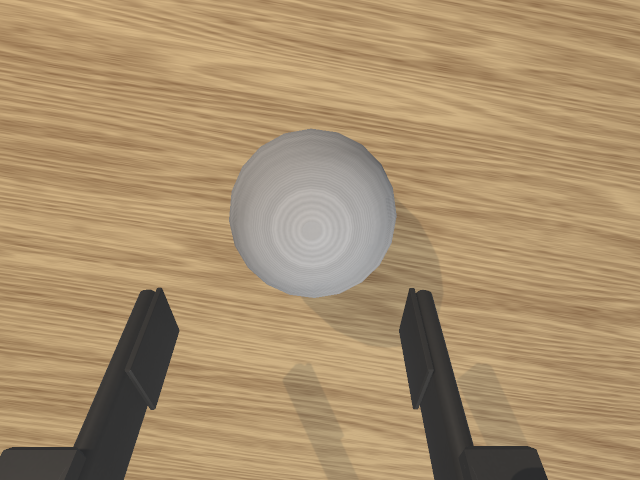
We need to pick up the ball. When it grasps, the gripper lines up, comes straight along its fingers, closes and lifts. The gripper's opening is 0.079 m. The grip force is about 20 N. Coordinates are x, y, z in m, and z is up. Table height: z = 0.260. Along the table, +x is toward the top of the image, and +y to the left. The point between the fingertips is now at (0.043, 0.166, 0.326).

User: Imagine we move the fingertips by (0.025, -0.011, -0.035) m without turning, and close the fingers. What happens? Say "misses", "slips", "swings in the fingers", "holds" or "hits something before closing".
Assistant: holds

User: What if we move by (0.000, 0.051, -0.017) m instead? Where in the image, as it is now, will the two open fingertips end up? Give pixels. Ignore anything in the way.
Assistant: (53, 292) and (260, 292)

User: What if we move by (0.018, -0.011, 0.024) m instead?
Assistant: (176, 281) and (467, 281)

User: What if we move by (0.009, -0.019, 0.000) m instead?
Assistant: (226, 284) and (461, 284)

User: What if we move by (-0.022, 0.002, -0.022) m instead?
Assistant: (189, 338) and (383, 338)

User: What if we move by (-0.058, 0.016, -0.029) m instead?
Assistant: (170, 405) and (347, 405)

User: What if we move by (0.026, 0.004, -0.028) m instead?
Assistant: (182, 219) and (382, 219)
